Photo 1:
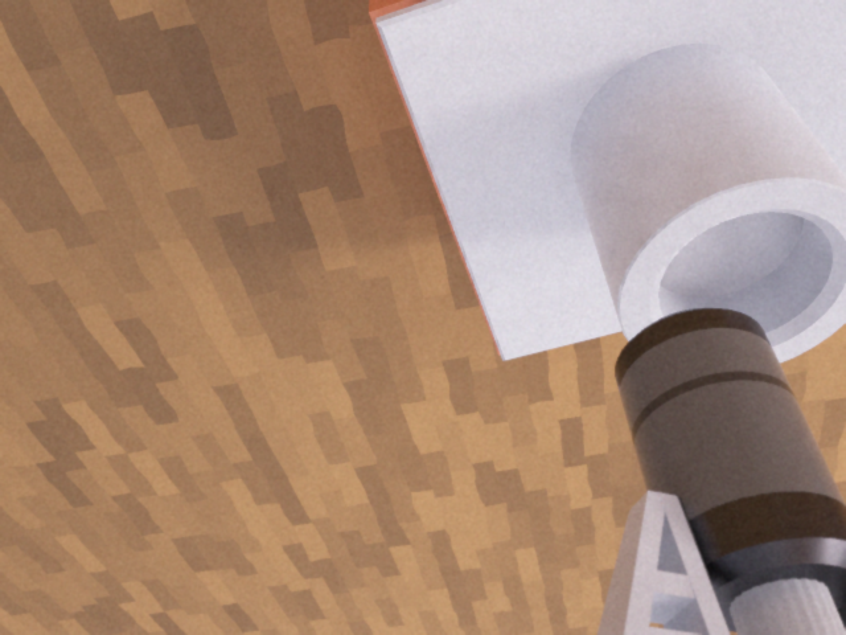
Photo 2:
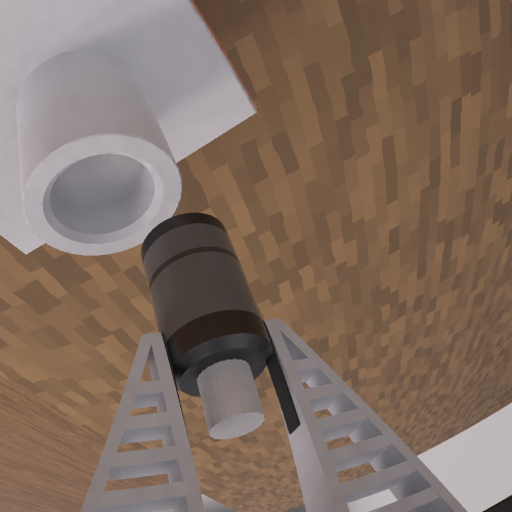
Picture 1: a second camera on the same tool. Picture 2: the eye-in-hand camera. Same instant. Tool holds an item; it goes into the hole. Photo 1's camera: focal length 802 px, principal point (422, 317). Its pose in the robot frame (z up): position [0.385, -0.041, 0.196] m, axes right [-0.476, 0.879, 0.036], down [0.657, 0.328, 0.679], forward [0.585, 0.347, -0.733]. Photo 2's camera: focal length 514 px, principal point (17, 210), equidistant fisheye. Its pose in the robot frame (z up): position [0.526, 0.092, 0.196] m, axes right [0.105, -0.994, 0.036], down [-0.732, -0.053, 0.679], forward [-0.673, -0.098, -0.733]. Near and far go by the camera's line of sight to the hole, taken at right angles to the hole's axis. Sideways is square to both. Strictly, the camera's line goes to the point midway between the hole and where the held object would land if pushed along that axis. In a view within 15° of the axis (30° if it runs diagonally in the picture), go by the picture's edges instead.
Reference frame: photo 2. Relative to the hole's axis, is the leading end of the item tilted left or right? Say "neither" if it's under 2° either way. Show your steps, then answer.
Leading end at (182, 241)
50 mm back along its center line: (235, 421)
If it were straight, that would be at (239, 425)
The difference has a component of 4.0 px left
At about 5.12 px/mm, that's 4.0 / 5.12 = 0.8 mm
Its back end leans asin(0.8 / 50) = 1° that way, so its leading end points right
So: neither
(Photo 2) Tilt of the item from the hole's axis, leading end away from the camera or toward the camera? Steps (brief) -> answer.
If it were straight, the item would be seen about 50° from end-on
It's seen about 47° from end-on
Its back end leans 50 - 47 = 3° toward the camera, so its leading end points away from the camera
So: away
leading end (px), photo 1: (685, 350)
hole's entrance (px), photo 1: (748, 289)
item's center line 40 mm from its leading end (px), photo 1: (780, 607)
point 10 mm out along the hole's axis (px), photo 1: (768, 329)
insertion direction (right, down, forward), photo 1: [-0.04, -0.68, 0.73]
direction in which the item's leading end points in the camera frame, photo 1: [-0.05, -0.72, 0.69]
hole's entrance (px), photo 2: (103, 201)
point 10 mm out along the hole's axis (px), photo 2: (109, 227)
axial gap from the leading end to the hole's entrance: 18.4 mm
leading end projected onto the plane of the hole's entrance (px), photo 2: (165, 193)
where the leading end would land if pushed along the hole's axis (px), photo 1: (655, 272)
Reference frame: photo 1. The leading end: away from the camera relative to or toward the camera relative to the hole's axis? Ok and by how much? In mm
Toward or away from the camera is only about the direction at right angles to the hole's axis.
toward, 12.1 mm
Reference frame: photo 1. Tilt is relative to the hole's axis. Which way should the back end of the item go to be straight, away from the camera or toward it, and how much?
Toward the camera, 3 degrees.
